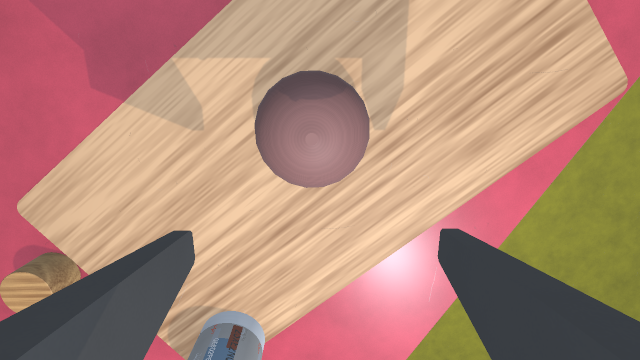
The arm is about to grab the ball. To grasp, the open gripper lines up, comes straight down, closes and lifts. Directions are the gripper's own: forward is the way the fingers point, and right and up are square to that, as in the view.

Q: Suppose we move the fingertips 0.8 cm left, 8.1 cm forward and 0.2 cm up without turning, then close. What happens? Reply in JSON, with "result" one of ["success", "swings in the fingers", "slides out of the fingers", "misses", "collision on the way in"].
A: {"result": "slides out of the fingers"}

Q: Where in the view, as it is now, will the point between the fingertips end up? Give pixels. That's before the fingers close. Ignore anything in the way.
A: [304, 183]

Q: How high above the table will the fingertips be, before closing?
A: 3.9 cm

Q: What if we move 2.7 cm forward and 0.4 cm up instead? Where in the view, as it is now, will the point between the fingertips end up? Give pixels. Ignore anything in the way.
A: [316, 210]

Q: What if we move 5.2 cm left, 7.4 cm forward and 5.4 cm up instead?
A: [225, 99]

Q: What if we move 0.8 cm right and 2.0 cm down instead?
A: [336, 286]

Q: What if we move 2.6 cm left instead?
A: [252, 244]
